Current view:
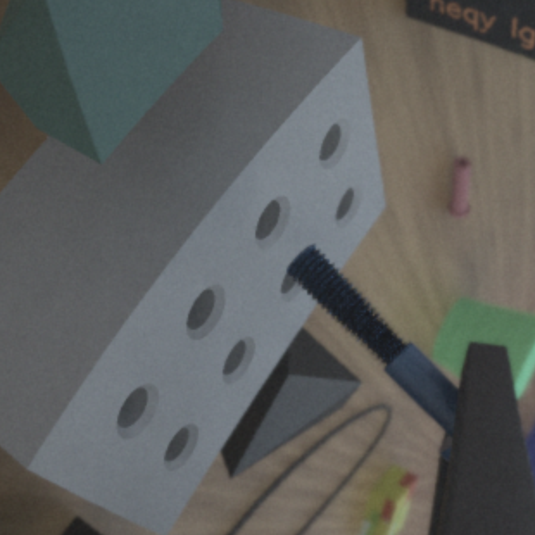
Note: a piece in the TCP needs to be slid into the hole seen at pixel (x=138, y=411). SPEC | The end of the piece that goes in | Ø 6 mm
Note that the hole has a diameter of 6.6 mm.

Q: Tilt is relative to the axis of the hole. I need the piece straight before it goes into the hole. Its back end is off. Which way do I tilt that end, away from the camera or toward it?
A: Toward the camera.

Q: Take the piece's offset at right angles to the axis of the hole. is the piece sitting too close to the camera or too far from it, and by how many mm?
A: too far from the camera, 3.5 mm

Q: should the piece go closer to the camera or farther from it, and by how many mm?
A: closer to the camera, 3.5 mm

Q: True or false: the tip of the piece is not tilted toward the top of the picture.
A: False

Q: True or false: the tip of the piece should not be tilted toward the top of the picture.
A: True

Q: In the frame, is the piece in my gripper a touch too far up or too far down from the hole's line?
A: up
